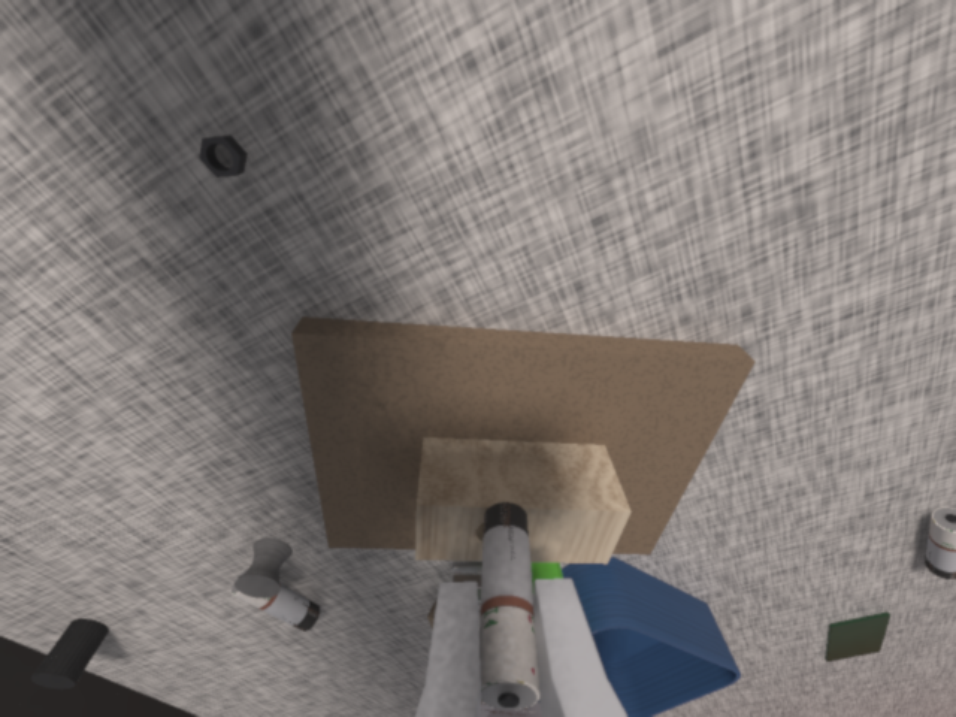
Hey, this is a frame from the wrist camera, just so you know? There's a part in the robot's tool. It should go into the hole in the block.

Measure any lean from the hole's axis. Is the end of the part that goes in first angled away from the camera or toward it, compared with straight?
away

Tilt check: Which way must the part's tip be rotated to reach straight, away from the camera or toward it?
The tip must be rotated 4° toward the camera.

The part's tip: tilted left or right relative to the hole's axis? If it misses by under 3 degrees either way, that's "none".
right

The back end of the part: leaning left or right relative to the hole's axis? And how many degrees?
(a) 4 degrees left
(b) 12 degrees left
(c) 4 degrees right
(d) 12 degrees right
a

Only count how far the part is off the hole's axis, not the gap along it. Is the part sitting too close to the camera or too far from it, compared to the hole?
Too close

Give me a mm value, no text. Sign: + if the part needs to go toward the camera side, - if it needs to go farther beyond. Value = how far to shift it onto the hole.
-11.8
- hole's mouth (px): (496,533)
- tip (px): (505,516)
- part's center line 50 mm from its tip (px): (508,696)
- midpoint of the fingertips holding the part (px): (504,609)
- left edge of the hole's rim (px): (475,535)
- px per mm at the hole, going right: 2.9
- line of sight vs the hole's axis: 56 degrees
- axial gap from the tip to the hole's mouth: 1.7 mm
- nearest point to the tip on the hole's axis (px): (497,538)
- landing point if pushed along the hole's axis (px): (505,511)
